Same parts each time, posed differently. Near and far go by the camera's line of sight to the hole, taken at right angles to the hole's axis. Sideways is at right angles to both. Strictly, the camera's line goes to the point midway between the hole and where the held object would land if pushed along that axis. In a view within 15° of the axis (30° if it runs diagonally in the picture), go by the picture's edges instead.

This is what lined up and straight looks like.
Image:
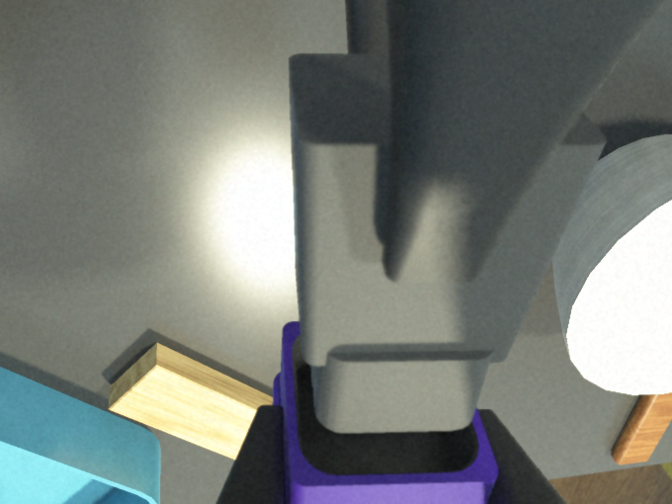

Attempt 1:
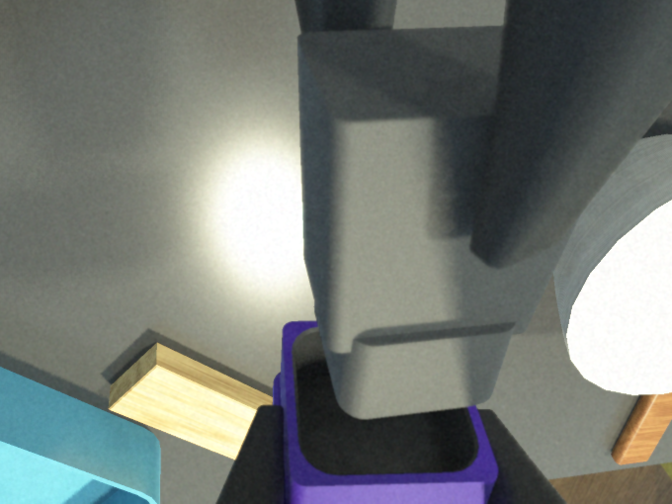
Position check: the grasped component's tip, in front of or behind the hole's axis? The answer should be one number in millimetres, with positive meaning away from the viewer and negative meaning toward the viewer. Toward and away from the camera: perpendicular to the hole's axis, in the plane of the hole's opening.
1
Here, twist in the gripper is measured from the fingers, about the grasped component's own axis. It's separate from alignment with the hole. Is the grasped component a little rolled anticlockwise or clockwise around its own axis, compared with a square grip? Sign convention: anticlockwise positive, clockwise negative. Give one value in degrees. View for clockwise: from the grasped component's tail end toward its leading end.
-20
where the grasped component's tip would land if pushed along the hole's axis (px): x=389, y=387
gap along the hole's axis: 11 mm

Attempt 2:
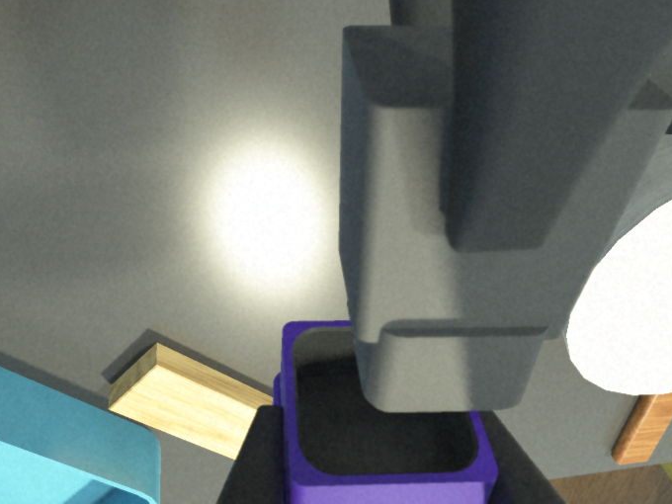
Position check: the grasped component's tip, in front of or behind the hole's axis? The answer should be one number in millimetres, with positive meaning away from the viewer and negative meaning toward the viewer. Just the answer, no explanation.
3
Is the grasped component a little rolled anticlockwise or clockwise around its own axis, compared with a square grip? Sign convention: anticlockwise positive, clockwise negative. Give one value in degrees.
0
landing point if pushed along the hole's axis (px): x=418, y=387
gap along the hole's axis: 11 mm

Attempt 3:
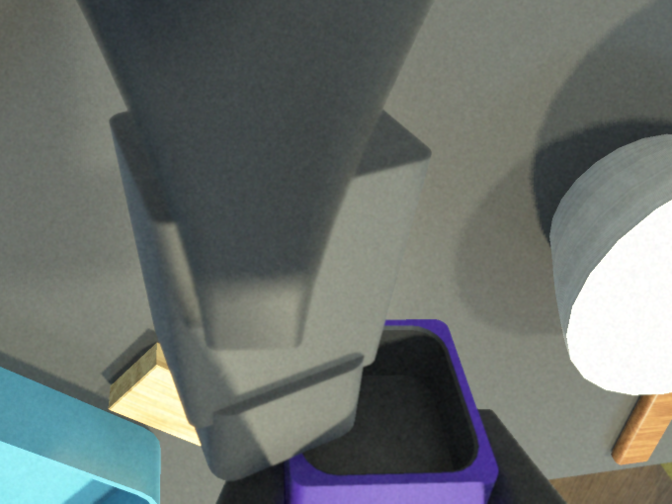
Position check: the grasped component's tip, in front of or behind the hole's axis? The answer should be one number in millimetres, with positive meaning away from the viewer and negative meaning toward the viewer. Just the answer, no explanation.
-6
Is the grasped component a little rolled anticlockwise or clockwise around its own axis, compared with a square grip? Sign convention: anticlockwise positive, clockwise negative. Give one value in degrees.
22
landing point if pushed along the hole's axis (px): x=261, y=402
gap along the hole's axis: 2 mm

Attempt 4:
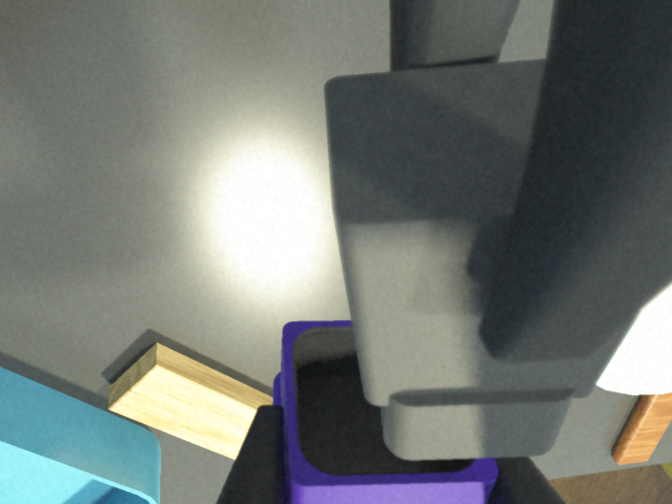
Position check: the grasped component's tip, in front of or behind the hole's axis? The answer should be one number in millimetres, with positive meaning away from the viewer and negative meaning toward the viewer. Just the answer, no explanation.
-1
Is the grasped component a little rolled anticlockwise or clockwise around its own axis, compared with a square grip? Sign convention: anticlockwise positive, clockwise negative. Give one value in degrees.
-10
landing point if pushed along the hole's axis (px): x=444, y=418
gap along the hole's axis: 10 mm

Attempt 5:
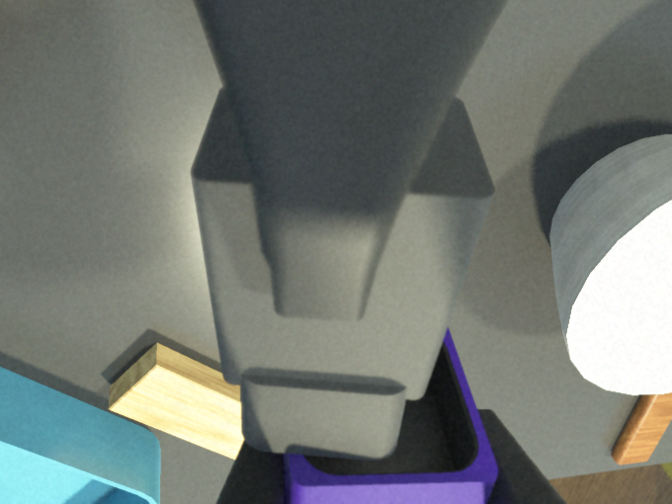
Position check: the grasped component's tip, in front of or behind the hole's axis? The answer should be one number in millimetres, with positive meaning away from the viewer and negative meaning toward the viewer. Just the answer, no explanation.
-3
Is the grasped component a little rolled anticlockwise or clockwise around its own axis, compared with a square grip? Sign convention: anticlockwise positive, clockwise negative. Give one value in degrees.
0
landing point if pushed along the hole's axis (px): x=319, y=394
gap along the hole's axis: 1 mm

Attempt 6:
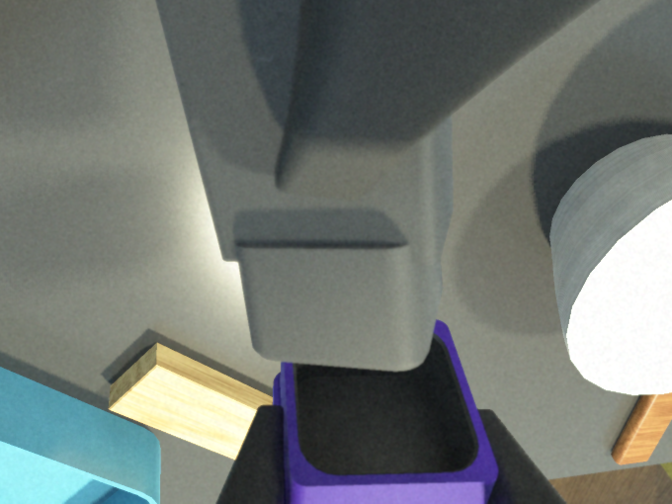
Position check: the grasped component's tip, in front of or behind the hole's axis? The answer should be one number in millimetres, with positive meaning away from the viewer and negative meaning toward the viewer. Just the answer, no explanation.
-6
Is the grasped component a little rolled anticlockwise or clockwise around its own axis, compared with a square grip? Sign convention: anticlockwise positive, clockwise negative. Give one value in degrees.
-15
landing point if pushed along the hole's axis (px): x=341, y=411
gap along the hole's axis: 23 mm

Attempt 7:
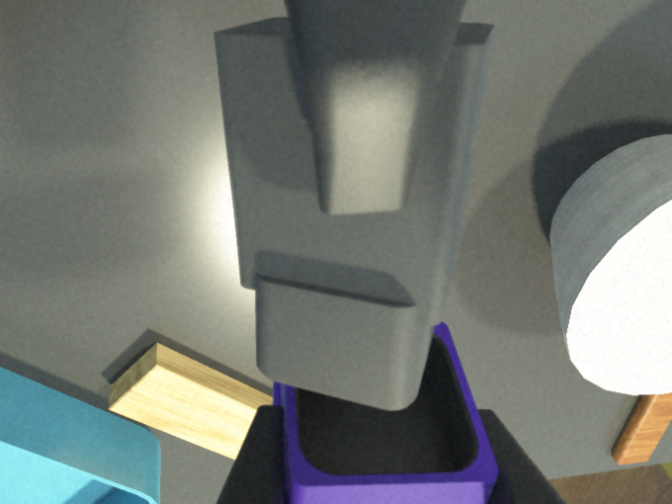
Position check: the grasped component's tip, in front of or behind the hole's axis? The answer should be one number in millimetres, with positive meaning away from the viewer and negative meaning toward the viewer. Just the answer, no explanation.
-2
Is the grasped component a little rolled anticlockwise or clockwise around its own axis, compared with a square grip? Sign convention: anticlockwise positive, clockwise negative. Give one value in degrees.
-24
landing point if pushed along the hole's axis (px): x=343, y=394
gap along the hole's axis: 12 mm
